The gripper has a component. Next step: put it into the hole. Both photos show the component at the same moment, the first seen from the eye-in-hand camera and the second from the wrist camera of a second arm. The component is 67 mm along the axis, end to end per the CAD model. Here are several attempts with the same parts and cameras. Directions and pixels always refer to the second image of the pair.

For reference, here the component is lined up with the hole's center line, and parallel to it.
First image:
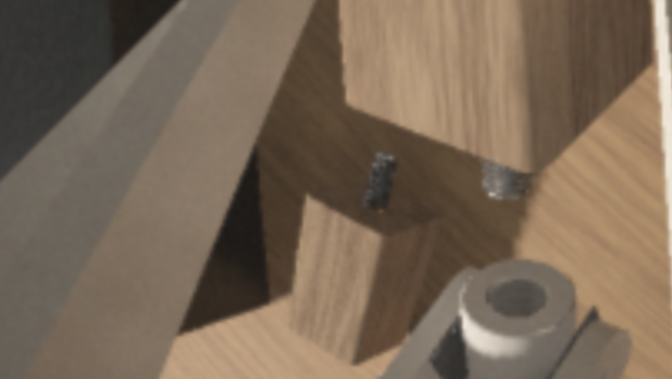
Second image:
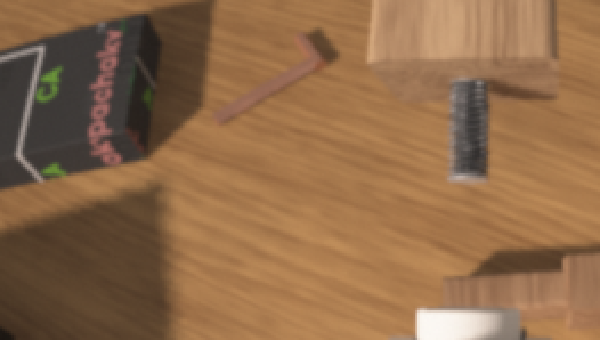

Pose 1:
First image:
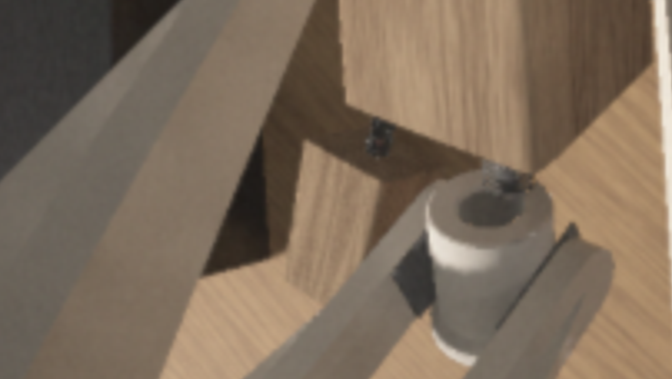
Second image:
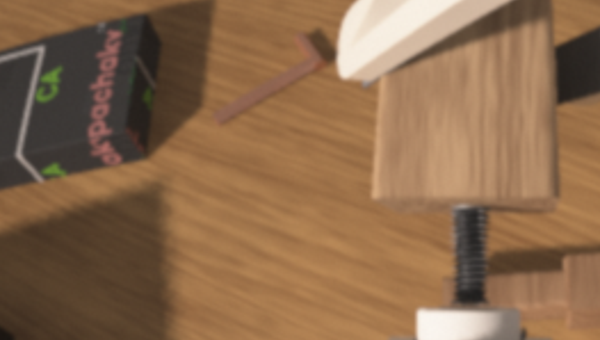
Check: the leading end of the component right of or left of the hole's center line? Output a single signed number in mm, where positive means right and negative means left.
0
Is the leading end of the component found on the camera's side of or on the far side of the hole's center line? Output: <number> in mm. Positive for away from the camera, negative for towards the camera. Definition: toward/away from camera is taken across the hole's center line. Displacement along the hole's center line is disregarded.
5
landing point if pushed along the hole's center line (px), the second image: (470, 307)
